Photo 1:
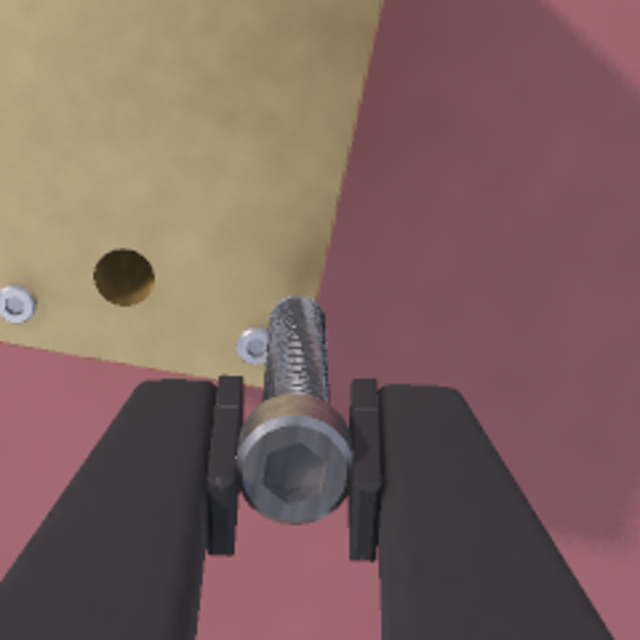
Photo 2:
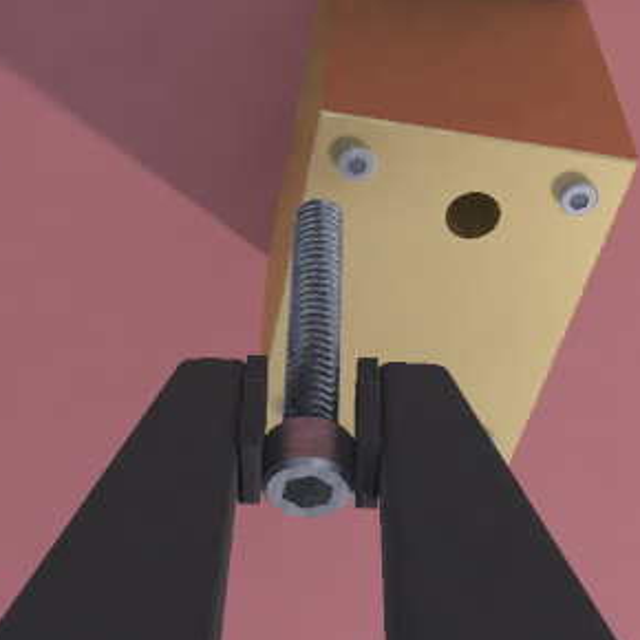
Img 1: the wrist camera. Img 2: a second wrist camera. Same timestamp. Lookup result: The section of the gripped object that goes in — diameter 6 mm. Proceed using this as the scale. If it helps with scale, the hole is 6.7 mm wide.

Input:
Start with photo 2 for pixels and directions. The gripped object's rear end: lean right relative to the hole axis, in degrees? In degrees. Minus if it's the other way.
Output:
-0.9

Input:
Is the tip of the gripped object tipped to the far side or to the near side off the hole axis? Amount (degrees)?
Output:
Near side, 6.7°

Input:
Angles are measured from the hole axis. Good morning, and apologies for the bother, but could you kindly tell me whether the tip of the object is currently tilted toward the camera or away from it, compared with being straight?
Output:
Toward

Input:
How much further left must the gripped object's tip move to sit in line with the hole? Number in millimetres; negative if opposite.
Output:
-18.4

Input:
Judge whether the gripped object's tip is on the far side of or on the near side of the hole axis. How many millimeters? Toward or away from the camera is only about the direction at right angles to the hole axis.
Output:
Near side, 4.9 mm

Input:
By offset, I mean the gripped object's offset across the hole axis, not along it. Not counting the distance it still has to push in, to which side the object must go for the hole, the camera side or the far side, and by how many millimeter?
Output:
To the far side, 4.9 mm.
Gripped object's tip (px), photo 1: (297, 321)
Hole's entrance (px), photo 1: (124, 277)
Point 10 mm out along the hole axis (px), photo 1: (112, 313)
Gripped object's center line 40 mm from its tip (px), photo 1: (294, 461)
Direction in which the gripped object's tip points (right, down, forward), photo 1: [0.11, -0.40, 0.91]
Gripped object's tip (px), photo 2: (318, 216)
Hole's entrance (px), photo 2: (472, 215)
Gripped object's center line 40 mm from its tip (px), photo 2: (308, 471)
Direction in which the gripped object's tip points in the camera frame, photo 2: [0.10, -0.77, 0.64]
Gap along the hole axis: 4.9 mm
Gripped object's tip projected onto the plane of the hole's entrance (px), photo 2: (319, 195)
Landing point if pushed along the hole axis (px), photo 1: (297, 303)

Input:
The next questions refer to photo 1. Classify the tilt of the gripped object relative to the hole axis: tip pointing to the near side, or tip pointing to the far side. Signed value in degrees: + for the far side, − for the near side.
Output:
6.7

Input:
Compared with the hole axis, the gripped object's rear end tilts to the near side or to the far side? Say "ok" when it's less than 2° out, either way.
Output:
Near side
